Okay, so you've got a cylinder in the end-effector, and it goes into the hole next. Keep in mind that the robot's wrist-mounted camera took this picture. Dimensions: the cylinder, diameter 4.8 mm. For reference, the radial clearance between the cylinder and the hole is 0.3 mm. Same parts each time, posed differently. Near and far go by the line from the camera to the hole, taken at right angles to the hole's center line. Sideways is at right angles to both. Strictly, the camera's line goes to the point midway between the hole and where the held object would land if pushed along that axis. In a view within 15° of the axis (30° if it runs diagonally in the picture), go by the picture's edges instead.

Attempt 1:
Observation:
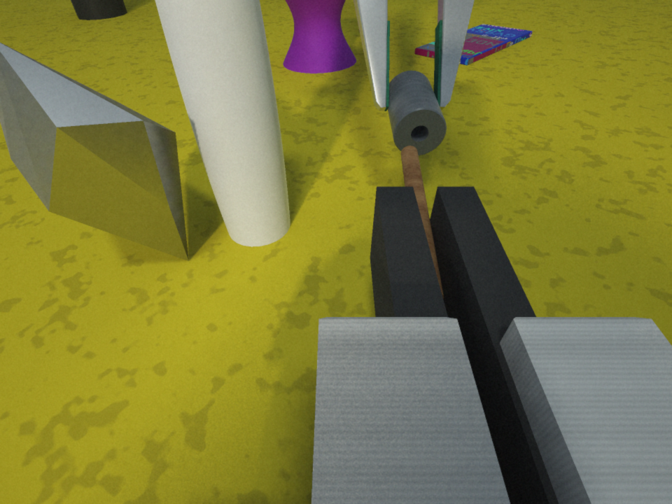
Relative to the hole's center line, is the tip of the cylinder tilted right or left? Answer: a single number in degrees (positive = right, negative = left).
3
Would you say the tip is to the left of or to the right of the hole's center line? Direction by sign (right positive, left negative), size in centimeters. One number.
-0.44
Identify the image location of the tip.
[409, 152]
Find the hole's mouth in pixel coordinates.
[419, 133]

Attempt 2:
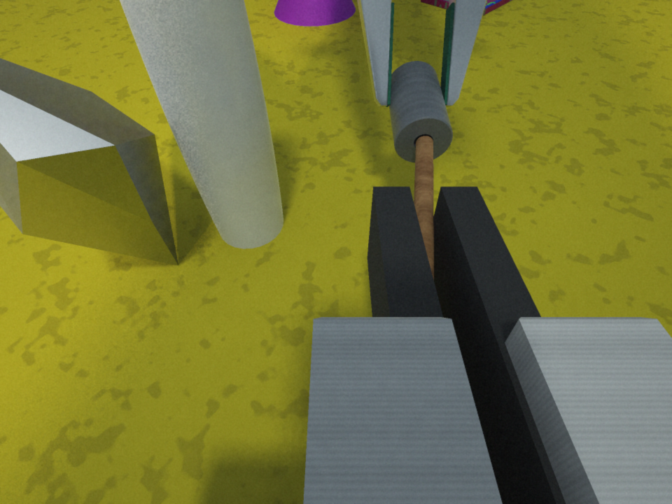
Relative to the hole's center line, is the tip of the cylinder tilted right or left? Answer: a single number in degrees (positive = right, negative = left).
8
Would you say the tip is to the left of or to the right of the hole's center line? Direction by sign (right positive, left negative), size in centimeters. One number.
0.03
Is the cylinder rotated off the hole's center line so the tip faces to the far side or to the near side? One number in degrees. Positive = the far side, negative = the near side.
3
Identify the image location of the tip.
[424, 143]
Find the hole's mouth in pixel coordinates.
[423, 142]

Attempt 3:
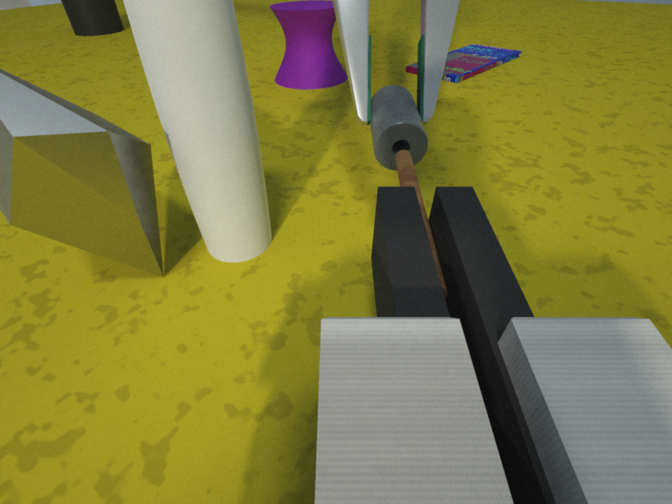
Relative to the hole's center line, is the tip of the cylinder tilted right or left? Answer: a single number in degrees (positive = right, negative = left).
0
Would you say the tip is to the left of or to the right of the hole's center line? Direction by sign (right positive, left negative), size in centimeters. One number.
-0.01
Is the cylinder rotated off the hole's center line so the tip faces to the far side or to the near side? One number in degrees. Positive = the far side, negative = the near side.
0
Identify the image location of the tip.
[402, 157]
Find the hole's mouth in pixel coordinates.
[400, 148]

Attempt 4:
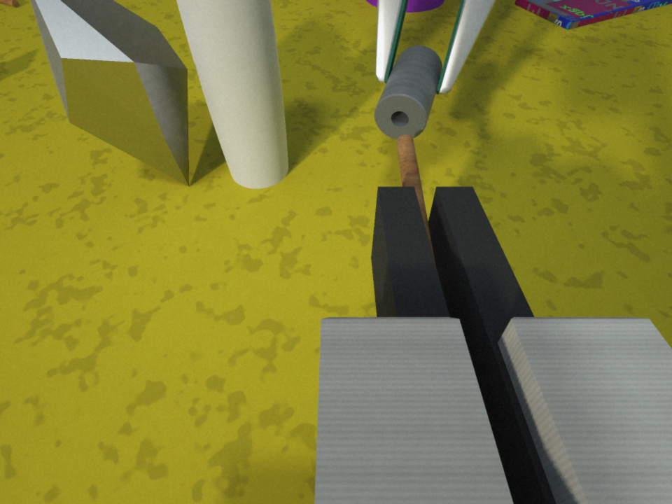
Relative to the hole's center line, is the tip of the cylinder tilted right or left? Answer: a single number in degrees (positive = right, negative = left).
-18
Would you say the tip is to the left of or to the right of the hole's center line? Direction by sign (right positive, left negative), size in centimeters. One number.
0.36
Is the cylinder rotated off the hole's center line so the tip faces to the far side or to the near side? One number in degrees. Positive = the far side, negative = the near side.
4
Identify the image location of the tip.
[404, 141]
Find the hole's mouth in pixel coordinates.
[399, 119]

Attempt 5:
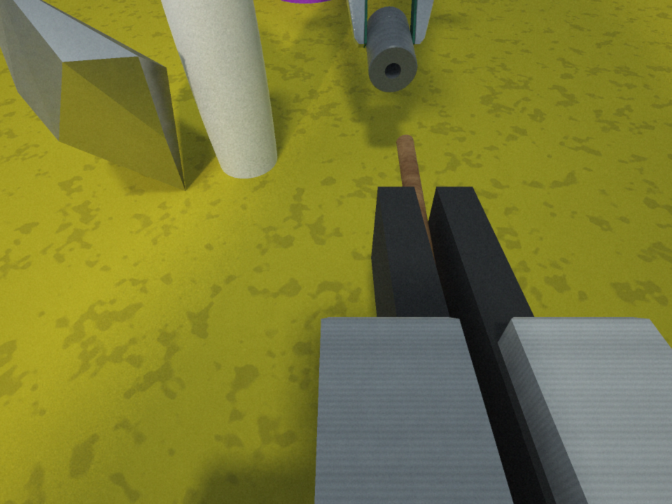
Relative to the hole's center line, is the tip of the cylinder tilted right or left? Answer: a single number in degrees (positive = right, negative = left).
0
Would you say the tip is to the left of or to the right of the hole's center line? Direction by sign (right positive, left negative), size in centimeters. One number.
0.02
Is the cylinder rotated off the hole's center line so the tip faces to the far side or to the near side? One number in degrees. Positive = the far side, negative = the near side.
0
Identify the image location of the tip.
[404, 141]
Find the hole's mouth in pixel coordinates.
[392, 70]

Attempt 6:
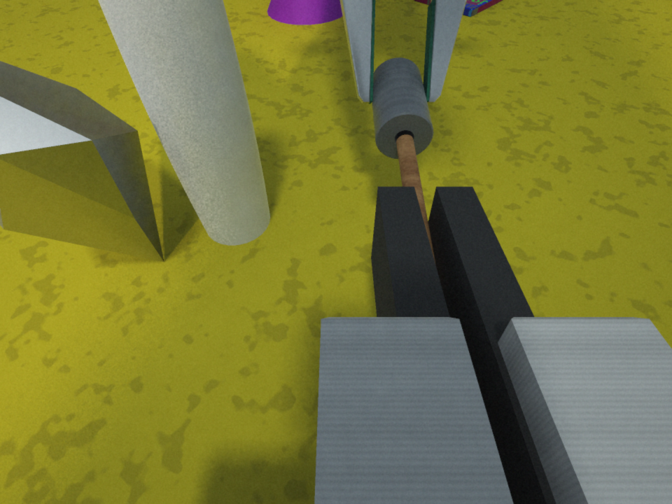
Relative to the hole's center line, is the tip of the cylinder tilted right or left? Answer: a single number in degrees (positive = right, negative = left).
0
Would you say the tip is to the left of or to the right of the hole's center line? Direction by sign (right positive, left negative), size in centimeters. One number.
0.00
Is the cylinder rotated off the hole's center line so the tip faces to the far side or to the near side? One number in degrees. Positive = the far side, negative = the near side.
0
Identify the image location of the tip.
[404, 141]
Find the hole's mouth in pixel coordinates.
[404, 138]
